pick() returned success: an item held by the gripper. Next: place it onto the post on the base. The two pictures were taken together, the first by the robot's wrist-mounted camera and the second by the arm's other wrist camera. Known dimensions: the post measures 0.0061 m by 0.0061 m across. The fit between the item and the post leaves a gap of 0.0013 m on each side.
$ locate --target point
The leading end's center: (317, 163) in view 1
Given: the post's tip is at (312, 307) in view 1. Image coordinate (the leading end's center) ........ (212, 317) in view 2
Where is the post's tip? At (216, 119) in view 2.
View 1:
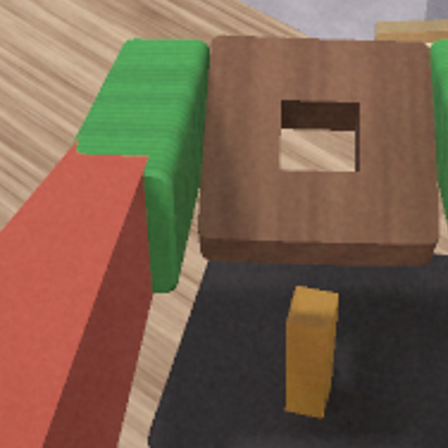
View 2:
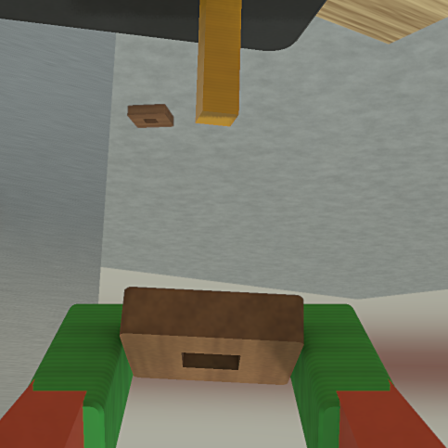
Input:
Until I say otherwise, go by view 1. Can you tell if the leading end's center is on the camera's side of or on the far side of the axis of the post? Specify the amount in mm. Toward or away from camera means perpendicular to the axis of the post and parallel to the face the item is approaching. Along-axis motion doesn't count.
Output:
0 mm

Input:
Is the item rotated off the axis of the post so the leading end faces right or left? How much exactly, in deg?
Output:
Left, 1.6 deg

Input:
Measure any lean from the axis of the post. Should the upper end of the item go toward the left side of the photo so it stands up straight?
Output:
Yes

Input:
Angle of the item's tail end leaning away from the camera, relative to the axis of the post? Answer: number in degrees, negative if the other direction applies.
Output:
-12.3

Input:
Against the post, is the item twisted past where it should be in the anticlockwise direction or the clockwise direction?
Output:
anticlockwise

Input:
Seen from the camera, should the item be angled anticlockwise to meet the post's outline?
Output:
No

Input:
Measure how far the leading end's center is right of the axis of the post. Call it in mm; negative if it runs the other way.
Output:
0
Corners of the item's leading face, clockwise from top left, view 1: (213, 65), (422, 72), (431, 267), (199, 261)
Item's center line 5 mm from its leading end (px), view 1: (319, 143)
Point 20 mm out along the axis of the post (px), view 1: (317, 225)
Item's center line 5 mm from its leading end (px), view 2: (211, 349)
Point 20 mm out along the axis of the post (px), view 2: (213, 237)
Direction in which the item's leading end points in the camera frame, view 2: [0.05, -0.89, 0.45]
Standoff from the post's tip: 33 mm
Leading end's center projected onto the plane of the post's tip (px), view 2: (218, 118)
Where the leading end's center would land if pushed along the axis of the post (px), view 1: (310, 308)
